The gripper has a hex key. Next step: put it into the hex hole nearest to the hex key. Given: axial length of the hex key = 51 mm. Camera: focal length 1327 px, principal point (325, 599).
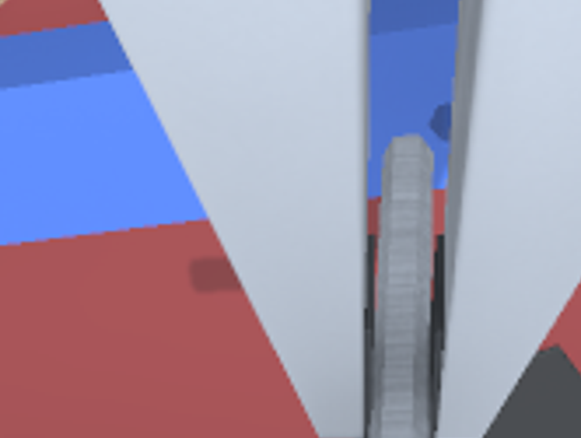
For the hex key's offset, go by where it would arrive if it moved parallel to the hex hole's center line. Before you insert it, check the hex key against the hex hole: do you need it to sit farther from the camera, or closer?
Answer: Farther
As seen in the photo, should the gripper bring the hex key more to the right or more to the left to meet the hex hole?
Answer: It should bring it more to the right.
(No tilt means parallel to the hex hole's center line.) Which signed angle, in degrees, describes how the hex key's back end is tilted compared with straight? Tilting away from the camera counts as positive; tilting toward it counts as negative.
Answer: -6°
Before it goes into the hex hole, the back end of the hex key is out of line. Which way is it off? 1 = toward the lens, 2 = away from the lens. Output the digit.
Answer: 1
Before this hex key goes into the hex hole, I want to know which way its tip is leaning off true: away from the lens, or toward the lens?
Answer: Away from the lens
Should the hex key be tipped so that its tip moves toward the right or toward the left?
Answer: Its tip should move toward the left.
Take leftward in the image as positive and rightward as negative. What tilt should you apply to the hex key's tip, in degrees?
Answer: 3°
